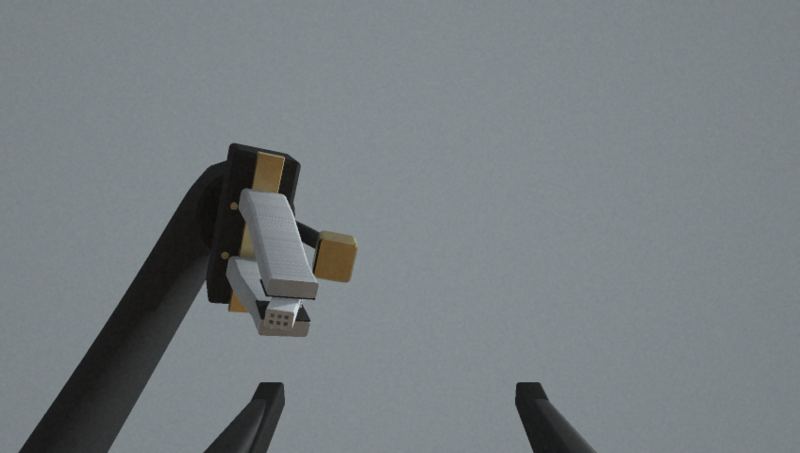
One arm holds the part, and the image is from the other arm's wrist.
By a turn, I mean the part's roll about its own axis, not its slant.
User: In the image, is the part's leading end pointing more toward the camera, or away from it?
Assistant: Toward
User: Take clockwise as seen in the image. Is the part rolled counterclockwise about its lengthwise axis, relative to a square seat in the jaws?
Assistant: Yes
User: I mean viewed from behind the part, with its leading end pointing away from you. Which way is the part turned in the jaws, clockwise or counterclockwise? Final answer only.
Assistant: Clockwise
